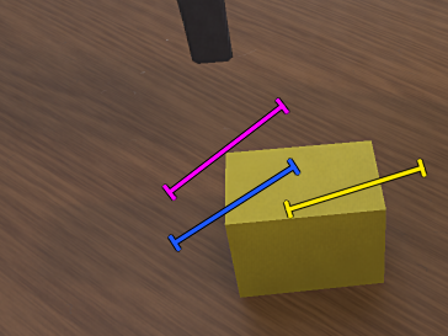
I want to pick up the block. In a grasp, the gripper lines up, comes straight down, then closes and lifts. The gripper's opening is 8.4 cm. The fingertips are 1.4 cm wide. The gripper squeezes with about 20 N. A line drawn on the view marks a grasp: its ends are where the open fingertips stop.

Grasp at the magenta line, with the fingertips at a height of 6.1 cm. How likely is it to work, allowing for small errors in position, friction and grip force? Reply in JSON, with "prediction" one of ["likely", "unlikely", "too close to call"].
{"prediction": "unlikely"}
